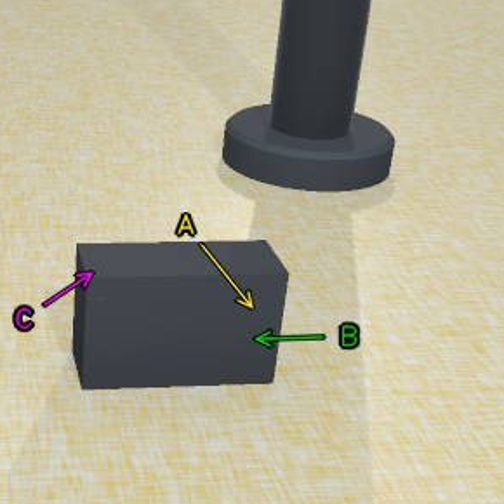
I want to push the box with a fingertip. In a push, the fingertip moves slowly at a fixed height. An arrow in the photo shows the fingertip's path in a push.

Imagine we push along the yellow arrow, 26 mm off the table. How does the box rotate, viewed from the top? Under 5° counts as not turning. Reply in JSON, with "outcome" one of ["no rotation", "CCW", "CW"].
{"outcome": "CW"}
